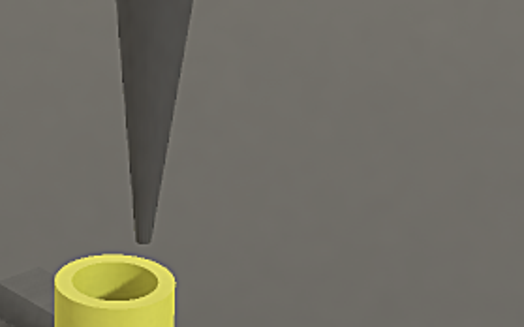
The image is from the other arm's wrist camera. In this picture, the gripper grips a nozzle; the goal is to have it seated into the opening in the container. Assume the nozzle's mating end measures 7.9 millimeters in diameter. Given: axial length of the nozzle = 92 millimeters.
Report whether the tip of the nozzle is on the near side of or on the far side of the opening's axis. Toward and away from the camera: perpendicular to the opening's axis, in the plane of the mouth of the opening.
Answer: Far side
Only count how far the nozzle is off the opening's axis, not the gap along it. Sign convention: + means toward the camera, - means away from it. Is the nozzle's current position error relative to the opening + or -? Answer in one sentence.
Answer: The error is -.
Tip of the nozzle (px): (143, 241)
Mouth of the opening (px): (115, 281)
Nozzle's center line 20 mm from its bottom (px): (151, 55)
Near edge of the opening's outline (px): (114, 301)
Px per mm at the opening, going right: 10.0
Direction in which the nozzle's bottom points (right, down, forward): [-0.02, 0.92, 0.39]
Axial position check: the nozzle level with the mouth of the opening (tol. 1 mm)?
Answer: No
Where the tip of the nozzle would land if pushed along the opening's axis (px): (142, 267)
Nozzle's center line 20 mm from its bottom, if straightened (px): (148, 55)
